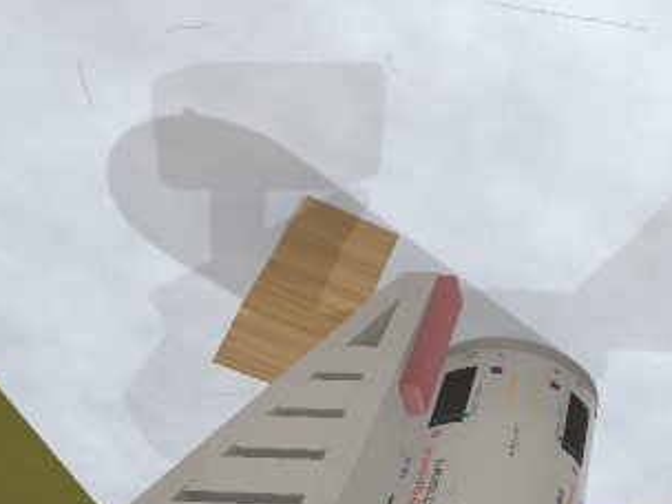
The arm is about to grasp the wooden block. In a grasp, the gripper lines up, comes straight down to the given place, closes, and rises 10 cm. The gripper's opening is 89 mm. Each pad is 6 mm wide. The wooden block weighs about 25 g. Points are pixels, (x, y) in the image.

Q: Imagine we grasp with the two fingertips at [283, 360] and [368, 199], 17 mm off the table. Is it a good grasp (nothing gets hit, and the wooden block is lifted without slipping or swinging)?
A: Yes.
